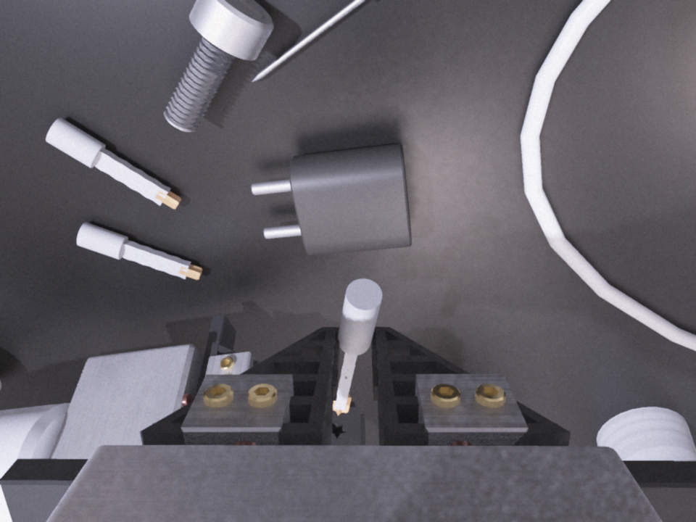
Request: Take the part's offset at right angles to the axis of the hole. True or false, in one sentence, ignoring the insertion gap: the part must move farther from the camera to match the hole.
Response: False, it must not move farther from the camera.
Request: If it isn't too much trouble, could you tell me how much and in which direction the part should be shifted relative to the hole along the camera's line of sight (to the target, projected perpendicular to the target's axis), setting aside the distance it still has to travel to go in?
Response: 1.3 mm toward the camera
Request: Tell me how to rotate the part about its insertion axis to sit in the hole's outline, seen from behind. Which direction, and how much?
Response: Counterclockwise, 10 degrees
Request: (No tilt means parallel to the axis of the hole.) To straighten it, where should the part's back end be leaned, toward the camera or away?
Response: It should be leaned toward the camera.
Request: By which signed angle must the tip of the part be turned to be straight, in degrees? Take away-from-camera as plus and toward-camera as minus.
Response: +6°
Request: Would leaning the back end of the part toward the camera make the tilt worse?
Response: No
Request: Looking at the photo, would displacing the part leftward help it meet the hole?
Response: Yes
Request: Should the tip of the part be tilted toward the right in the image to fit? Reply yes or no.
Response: yes
